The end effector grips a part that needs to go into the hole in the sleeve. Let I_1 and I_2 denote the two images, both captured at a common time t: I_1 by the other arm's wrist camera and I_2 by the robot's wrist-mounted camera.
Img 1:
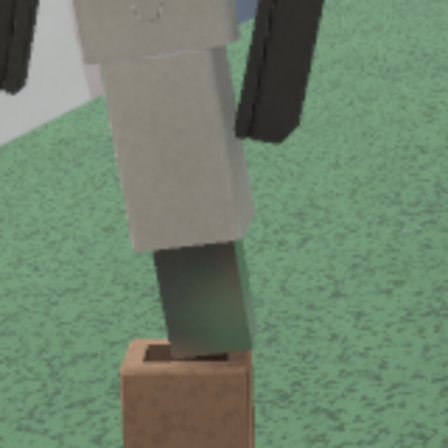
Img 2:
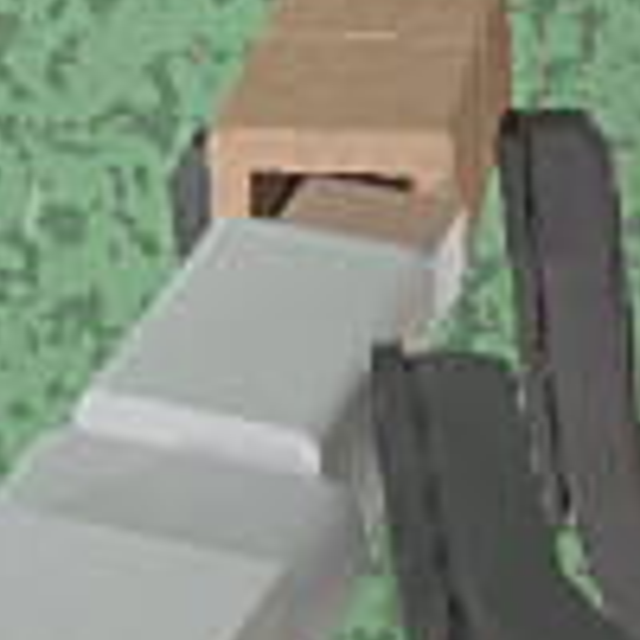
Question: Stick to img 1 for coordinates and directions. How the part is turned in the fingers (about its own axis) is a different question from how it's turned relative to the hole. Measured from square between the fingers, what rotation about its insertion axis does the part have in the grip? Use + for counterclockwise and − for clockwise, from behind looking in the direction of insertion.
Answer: -5.3°
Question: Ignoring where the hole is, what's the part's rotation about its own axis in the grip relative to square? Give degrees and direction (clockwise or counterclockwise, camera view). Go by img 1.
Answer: 5.3° clockwise
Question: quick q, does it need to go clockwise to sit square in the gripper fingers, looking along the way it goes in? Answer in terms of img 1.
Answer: no
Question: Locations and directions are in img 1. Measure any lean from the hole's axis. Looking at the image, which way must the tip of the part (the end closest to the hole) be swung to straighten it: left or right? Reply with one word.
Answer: left
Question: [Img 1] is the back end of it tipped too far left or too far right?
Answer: left
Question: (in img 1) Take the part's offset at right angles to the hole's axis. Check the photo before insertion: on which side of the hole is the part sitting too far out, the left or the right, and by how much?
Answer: The right, 2.6 mm
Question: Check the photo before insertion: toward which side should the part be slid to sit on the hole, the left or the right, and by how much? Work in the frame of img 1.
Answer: The left, 2.6 mm
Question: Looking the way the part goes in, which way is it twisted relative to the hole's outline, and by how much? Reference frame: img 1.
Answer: Clockwise, 5.2°
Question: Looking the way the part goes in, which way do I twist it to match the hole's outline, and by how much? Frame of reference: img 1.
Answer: Counterclockwise, 5.2°
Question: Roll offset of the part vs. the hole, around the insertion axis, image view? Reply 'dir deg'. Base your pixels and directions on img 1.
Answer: cw 5.2
